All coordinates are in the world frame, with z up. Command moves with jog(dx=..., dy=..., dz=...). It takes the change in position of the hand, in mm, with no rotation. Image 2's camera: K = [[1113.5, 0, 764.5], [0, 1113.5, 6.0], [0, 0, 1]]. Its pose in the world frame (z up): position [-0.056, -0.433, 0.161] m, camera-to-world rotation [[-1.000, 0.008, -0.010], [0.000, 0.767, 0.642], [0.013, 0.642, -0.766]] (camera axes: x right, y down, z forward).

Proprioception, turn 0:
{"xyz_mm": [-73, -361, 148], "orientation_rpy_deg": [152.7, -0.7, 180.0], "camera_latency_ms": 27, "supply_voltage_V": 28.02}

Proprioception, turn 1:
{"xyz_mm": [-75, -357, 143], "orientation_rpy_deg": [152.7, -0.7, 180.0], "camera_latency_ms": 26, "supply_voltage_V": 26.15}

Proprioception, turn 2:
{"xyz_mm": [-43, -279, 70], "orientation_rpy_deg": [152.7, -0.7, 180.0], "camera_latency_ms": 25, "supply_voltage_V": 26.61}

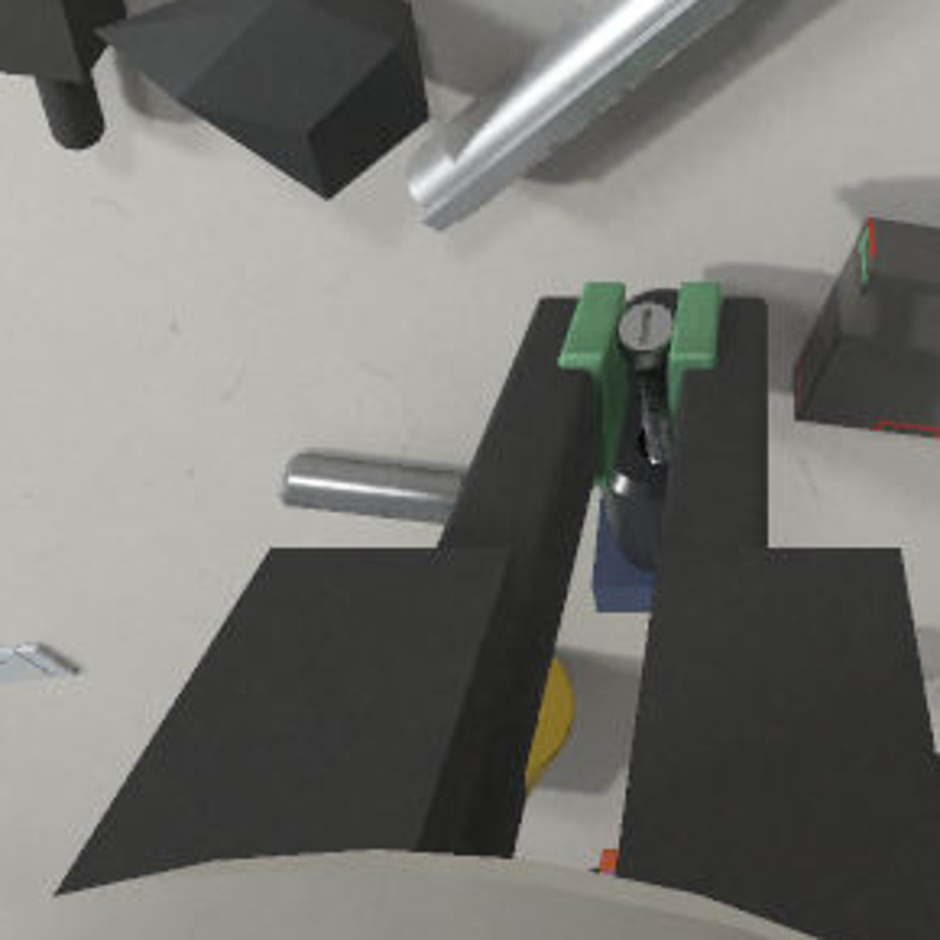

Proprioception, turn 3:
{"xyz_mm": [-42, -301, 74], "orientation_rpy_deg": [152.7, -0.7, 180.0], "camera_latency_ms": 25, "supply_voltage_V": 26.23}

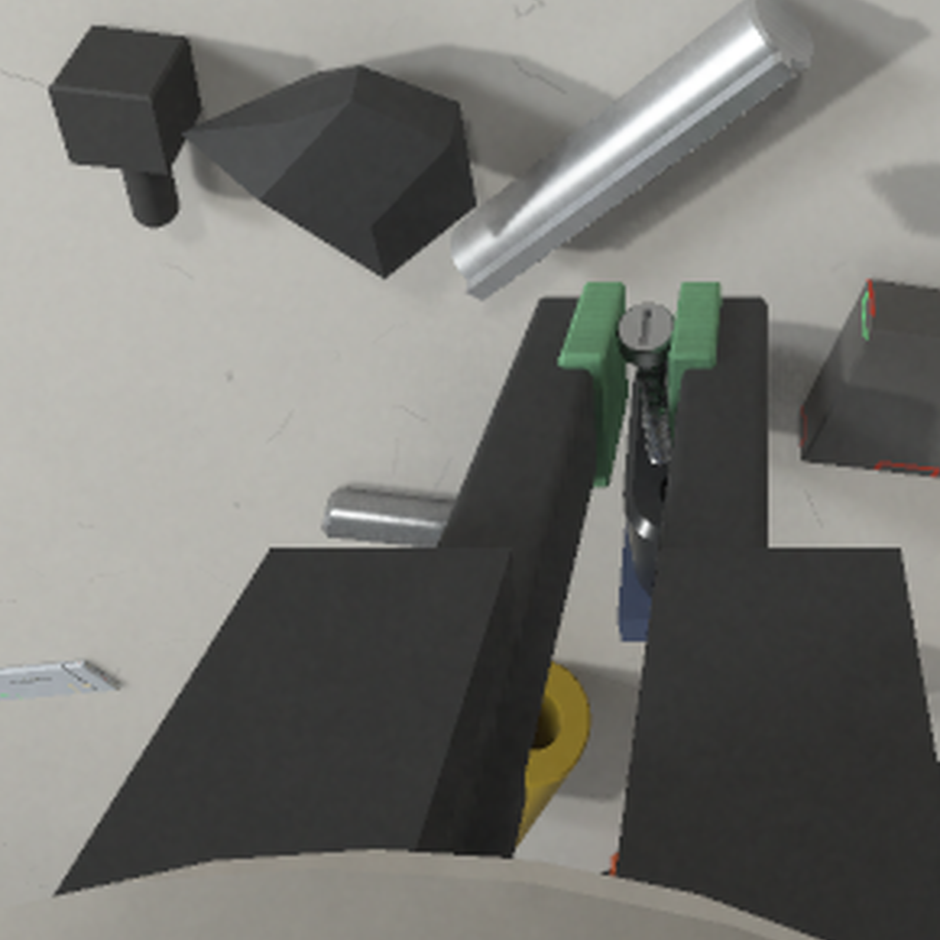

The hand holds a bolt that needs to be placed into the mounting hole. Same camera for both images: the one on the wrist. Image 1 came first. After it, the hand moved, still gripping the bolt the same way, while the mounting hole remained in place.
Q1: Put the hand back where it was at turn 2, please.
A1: jog(dx=-1, dy=22, dz=-4)
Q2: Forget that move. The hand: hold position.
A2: jog(dx=0, dy=0, dz=0)
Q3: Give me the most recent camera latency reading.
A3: 25 ms
